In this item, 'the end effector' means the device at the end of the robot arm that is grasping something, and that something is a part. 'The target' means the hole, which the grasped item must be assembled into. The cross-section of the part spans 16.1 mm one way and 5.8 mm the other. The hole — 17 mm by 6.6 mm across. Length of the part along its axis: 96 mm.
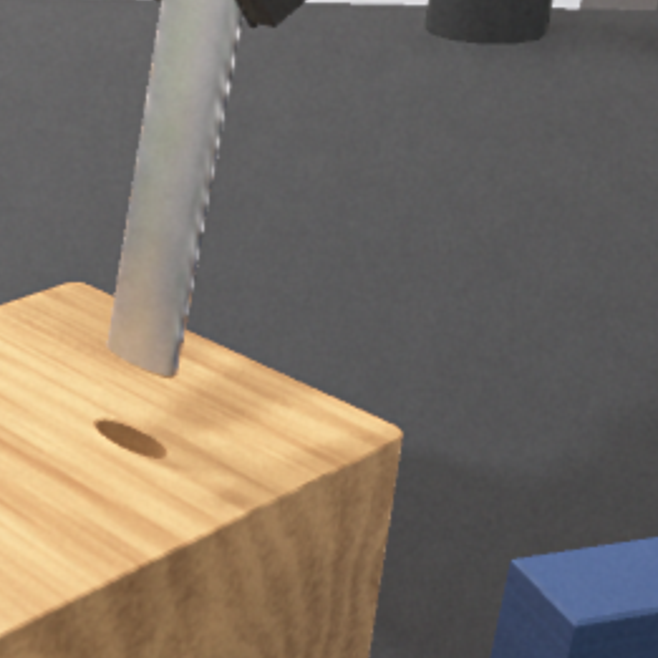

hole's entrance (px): (131, 437)
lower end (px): (140, 363)
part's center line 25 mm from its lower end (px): (165, 218)
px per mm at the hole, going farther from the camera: 2.8
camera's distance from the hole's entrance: 24.5 cm
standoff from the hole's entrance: 15 mm
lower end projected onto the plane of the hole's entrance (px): (137, 441)
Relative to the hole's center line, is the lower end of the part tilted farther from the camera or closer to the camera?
closer
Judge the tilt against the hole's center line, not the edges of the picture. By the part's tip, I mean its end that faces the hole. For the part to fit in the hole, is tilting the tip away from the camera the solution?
Yes
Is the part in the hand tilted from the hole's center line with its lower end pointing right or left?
left
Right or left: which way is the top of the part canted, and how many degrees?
Right, 6.8 degrees
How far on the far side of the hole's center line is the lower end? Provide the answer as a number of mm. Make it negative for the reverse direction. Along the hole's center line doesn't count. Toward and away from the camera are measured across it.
-1
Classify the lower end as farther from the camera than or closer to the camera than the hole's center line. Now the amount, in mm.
1 mm closer
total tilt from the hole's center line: 9.4°
